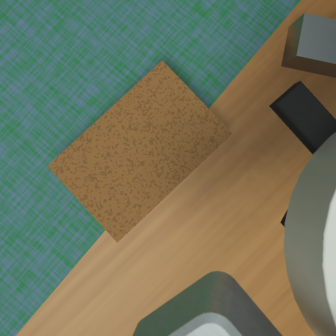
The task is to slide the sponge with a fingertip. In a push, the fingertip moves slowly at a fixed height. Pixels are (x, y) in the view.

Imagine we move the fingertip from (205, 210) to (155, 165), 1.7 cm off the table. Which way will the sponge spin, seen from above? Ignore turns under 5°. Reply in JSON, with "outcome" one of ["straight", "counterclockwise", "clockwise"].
{"outcome": "straight"}
